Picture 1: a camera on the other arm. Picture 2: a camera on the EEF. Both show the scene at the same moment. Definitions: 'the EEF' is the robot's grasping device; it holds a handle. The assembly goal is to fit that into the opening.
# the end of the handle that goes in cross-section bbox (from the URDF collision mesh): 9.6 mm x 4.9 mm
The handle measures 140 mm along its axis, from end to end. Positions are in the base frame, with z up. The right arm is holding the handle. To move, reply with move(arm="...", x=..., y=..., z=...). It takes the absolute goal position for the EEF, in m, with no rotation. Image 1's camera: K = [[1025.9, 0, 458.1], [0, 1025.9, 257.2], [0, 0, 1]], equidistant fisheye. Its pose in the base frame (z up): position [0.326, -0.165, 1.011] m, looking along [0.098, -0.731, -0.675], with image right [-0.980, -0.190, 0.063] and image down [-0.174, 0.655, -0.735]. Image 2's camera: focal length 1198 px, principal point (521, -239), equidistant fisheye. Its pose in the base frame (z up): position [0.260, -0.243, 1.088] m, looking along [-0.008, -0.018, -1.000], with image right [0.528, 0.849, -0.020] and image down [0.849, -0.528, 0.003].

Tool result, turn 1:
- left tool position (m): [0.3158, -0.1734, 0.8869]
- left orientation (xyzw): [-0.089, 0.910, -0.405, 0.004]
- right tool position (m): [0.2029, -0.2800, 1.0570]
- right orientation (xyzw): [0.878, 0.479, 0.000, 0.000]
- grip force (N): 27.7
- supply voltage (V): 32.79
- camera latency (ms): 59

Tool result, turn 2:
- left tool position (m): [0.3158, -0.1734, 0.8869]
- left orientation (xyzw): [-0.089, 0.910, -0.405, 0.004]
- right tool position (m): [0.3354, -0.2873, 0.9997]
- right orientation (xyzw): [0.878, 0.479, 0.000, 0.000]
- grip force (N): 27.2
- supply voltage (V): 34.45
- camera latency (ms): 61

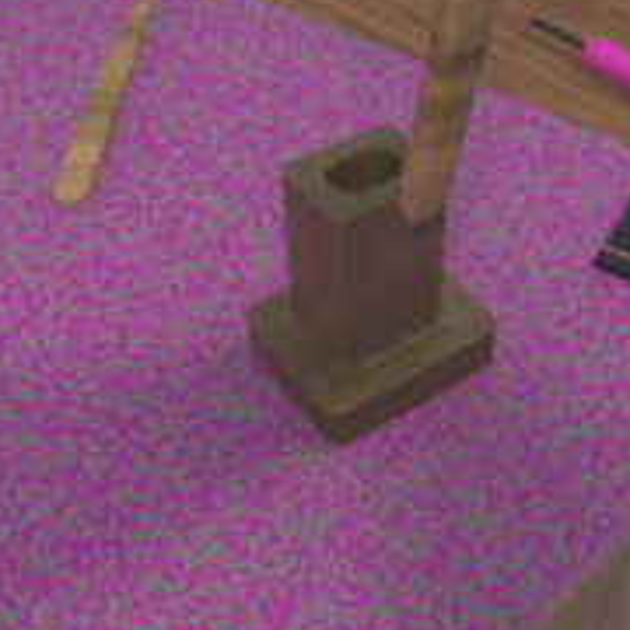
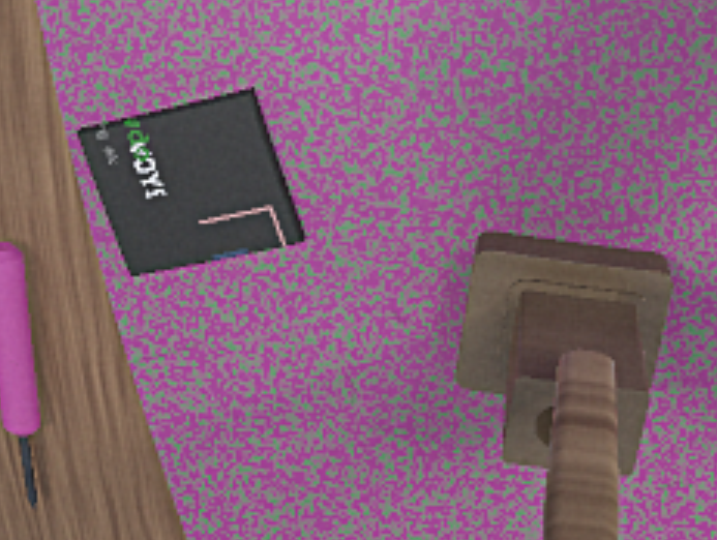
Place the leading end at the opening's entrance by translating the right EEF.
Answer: move(arm="right", x=0.3472, y=-0.2967, z=0.9991)
